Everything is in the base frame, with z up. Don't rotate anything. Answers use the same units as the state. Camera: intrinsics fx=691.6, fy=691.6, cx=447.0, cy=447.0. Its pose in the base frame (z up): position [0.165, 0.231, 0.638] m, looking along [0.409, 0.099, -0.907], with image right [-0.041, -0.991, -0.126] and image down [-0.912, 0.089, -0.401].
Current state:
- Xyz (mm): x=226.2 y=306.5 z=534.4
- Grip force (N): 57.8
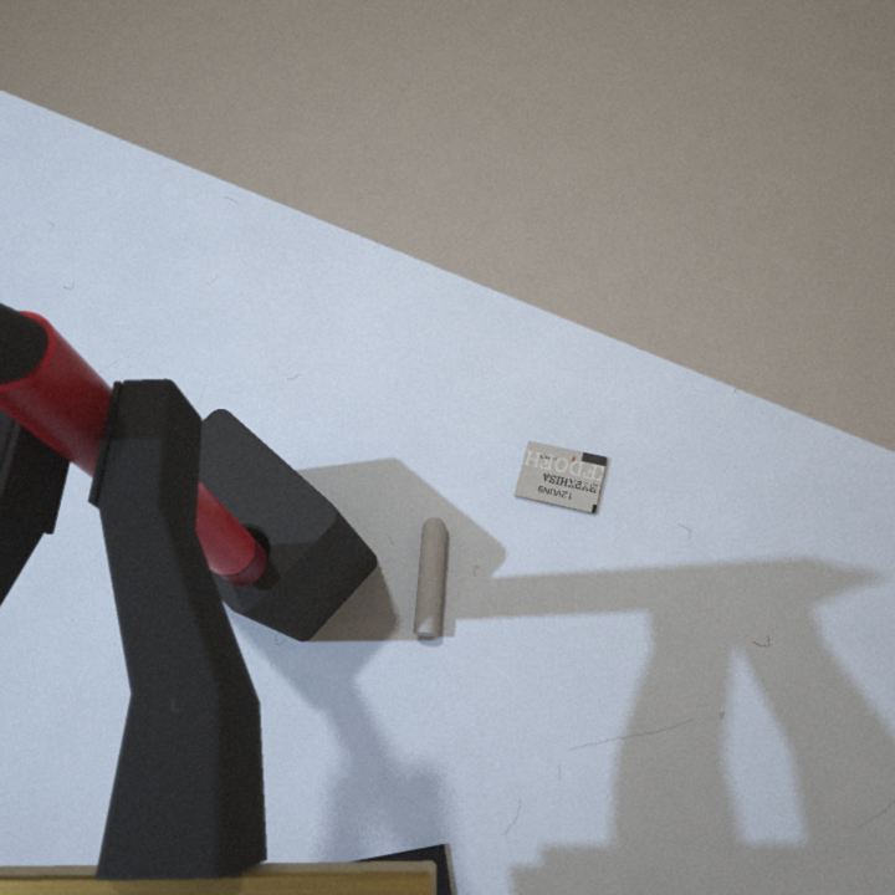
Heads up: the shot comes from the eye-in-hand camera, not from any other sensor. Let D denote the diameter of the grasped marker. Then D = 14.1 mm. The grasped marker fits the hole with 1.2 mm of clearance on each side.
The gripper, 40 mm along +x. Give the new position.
x=266.2 y=306.5 z=534.4

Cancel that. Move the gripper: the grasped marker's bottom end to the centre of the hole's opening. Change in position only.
x=5.2 y=2.9 z=-5.0
